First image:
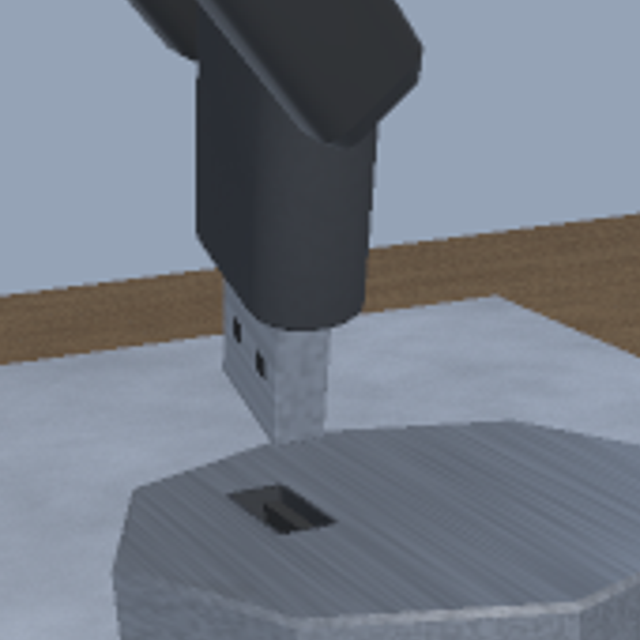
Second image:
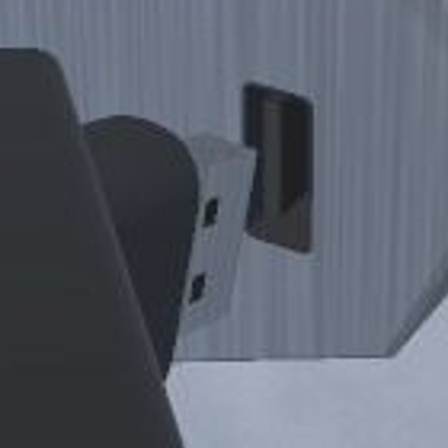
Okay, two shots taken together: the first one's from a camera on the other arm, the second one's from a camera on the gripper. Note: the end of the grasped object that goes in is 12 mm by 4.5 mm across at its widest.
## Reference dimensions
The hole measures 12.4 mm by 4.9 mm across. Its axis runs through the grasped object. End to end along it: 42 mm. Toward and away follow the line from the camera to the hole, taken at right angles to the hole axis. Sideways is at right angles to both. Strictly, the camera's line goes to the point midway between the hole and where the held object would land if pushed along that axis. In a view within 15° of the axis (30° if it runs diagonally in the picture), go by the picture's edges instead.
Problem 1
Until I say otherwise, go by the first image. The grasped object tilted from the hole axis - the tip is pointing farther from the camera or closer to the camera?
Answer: farther
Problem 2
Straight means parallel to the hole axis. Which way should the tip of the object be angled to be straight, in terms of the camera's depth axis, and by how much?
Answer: Toward the camera, 18°
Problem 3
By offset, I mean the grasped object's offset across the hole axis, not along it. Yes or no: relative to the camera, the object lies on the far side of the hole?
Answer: No
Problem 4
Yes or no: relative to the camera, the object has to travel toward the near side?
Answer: No
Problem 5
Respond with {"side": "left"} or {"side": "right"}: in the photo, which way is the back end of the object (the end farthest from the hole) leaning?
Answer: {"side": "right"}
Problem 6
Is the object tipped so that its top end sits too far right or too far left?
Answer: right
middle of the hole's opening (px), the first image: [280, 508]
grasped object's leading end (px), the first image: [272, 404]
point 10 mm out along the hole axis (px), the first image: [271, 392]
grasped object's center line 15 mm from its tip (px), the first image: [279, 236]
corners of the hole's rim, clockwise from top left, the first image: [228, 494], [280, 485], [335, 523], [281, 533]
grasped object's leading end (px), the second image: [215, 223]
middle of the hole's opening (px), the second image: [277, 168]
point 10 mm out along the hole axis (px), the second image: [205, 237]
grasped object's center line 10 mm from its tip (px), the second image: [141, 252]
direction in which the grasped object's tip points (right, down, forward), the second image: [0.58, -0.12, 0.81]
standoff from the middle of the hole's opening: 9 mm
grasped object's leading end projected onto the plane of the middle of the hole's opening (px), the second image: [281, 161]
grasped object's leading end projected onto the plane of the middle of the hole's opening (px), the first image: [280, 511]
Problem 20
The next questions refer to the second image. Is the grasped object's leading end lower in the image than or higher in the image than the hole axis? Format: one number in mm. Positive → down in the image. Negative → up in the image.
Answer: 0
